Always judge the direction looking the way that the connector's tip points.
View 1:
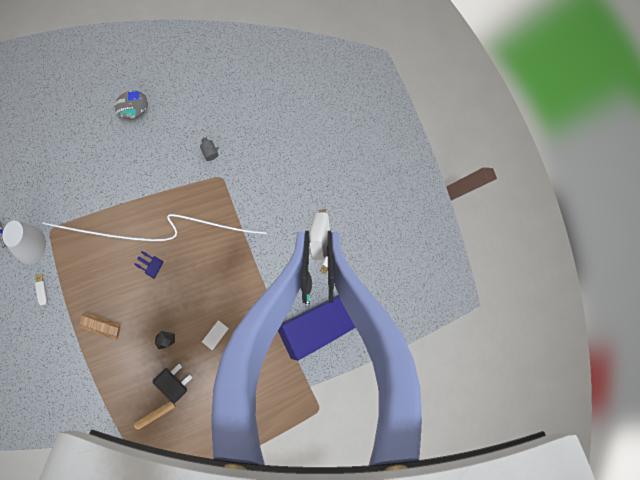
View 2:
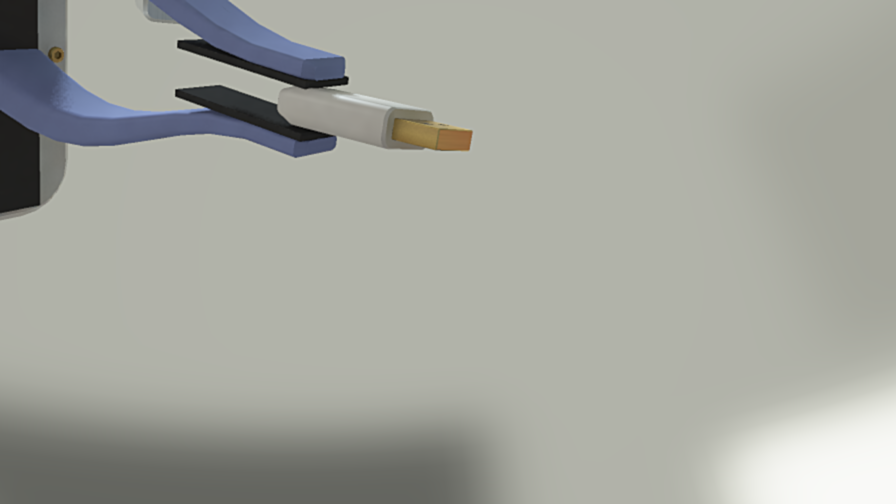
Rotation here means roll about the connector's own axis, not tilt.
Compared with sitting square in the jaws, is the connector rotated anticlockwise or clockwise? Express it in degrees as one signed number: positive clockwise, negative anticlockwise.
-7
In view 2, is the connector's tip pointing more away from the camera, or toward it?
toward
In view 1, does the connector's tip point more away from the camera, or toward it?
away
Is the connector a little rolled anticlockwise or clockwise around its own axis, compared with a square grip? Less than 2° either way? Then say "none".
anticlockwise
